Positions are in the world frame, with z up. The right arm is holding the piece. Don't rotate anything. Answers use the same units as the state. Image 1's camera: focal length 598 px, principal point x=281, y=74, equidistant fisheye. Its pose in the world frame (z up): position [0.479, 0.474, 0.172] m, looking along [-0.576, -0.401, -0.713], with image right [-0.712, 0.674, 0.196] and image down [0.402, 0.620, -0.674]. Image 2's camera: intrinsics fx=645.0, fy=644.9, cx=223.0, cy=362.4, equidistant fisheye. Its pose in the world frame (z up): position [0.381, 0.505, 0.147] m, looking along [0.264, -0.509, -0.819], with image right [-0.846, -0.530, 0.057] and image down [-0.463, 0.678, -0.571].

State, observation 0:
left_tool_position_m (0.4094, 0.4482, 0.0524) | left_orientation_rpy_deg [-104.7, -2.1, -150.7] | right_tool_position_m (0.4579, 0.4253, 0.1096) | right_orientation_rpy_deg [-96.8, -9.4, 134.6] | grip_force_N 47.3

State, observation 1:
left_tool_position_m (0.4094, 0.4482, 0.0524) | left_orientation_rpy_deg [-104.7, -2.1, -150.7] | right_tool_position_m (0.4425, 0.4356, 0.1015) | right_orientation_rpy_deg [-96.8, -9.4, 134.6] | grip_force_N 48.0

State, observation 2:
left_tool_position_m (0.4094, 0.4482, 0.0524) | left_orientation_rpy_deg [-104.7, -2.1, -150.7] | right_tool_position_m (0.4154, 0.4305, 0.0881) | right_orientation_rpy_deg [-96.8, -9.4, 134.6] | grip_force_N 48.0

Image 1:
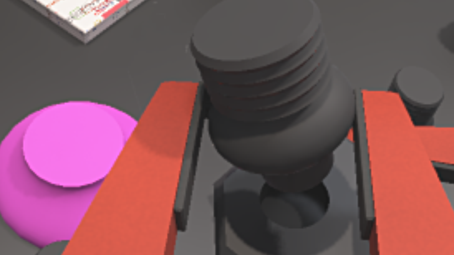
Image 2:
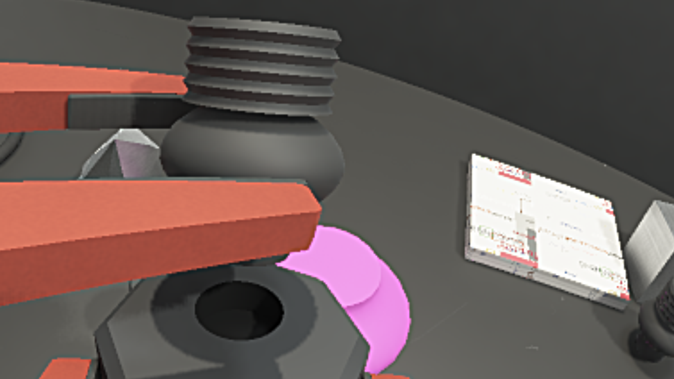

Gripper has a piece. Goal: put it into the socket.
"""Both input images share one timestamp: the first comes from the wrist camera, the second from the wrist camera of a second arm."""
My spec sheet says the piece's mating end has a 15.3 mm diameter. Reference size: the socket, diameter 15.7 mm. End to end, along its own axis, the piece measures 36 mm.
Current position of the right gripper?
(0.4154, 0.4305, 0.0881)
